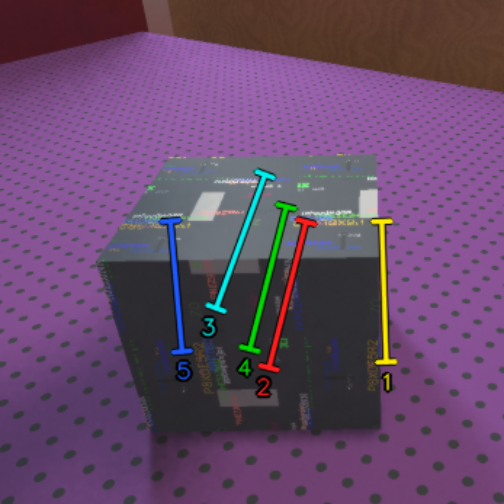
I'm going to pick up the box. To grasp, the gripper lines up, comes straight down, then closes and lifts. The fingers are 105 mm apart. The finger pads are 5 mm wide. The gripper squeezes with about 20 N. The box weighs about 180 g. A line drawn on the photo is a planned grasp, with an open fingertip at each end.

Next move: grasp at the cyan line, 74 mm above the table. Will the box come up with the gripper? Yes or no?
Yes
